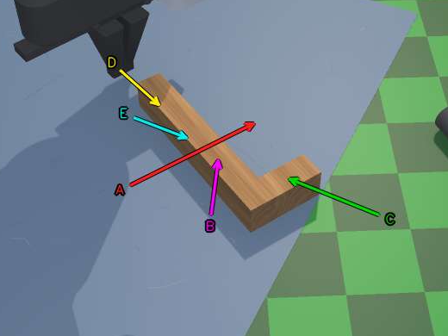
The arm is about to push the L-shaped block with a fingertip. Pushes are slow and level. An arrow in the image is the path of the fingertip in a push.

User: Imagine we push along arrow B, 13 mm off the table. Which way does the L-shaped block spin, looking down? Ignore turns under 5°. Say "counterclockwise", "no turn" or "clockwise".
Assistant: counterclockwise
